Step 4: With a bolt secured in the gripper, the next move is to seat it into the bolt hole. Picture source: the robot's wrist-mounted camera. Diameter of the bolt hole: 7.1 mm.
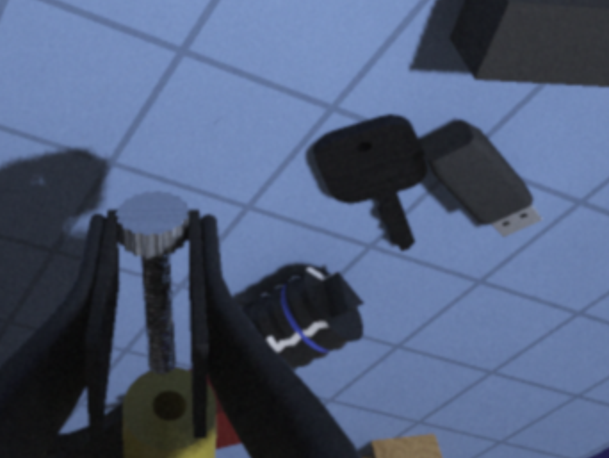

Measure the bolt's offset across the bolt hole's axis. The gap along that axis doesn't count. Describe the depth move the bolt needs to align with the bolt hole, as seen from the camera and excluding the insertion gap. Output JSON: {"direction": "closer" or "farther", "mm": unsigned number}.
{"direction": "closer", "mm": 4.1}
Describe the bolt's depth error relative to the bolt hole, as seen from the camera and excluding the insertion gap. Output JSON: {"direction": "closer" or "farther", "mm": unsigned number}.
{"direction": "farther", "mm": 4.1}
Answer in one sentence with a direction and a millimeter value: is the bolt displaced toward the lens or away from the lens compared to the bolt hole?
It is displaced 4.1 mm away from the lens.
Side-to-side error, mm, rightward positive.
-1.5 mm
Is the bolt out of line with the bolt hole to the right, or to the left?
left
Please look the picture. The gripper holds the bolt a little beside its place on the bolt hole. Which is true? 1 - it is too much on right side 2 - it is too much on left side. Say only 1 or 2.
2
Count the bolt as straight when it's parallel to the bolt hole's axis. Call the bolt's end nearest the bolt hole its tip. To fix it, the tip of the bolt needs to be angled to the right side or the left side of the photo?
It needs to be angled to the left side.
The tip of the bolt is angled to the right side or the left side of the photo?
It is angled to the right side.
